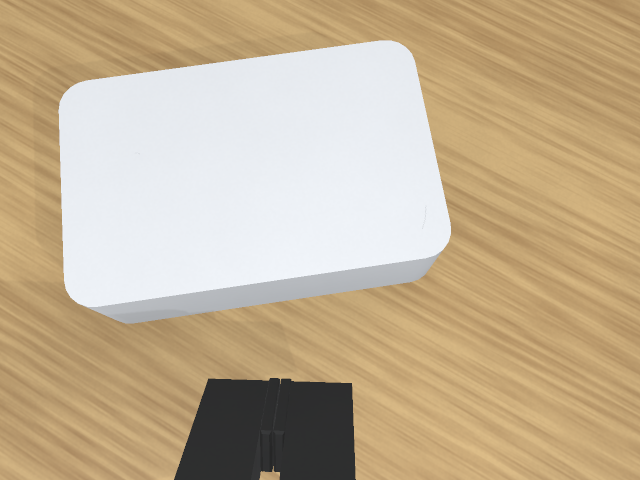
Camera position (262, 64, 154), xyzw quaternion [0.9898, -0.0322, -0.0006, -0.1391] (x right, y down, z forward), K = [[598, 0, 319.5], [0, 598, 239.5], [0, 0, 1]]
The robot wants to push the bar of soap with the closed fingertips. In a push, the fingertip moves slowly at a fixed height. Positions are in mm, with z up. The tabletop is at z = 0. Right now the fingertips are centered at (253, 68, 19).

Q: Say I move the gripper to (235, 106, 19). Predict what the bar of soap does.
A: It slides, and turns clockwise by about 15° (seen from above).

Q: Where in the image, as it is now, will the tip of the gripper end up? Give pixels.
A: (198, 233)

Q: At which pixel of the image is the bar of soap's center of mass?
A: (254, 185)

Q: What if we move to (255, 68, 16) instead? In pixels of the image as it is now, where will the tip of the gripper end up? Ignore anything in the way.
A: (289, 396)

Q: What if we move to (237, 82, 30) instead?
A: (196, 327)
